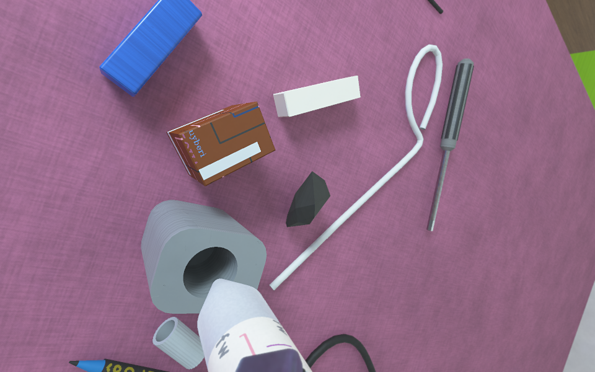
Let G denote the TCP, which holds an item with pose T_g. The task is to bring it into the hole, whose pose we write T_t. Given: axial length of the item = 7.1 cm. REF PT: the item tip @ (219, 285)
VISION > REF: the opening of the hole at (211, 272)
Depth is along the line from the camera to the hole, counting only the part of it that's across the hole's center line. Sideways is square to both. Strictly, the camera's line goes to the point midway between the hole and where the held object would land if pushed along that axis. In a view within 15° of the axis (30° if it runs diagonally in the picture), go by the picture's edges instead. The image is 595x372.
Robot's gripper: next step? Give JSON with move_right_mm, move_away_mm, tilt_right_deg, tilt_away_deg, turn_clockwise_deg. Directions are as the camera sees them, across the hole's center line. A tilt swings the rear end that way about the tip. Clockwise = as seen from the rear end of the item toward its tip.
{"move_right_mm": 0.2, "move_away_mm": 0.9, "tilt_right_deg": 4, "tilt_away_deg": 1, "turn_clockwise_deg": 0}

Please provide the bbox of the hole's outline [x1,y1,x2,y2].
[183, 246, 237, 298]

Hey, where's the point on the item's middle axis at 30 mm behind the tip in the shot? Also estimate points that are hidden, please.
(243, 340)

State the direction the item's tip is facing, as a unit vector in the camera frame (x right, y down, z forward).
[-0.46, -0.20, 0.86]

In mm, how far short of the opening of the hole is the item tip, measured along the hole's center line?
12 mm

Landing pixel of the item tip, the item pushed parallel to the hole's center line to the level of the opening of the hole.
(210, 271)

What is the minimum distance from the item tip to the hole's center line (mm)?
1 mm
